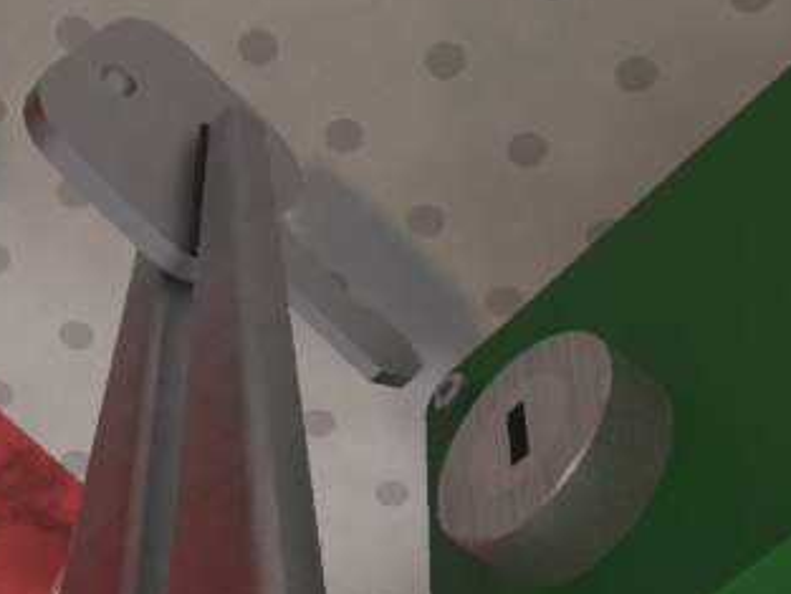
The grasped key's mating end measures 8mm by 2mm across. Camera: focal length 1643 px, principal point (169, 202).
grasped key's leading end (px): (411, 377)
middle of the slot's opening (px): (517, 433)
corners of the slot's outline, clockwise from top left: (506, 414), (523, 399), (529, 453), (511, 468)
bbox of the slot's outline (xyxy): [506, 399, 529, 468]
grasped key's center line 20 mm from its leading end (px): (263, 235)
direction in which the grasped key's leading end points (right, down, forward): [0.72, 0.69, -0.03]
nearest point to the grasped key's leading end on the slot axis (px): (429, 370)
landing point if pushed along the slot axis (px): (498, 438)
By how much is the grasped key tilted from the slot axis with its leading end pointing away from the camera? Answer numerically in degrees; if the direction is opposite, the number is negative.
-15
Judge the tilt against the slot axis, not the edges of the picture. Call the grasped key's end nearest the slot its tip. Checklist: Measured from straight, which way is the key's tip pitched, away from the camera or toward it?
The tip is pitched 15° toward the camera.
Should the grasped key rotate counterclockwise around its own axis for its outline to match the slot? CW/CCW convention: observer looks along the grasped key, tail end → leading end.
yes
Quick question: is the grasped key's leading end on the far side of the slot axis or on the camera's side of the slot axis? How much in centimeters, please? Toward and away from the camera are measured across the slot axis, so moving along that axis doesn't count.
0.3 cm to the far side
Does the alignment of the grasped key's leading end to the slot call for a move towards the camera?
yes
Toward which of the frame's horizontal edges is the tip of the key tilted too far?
Toward the bottom edge
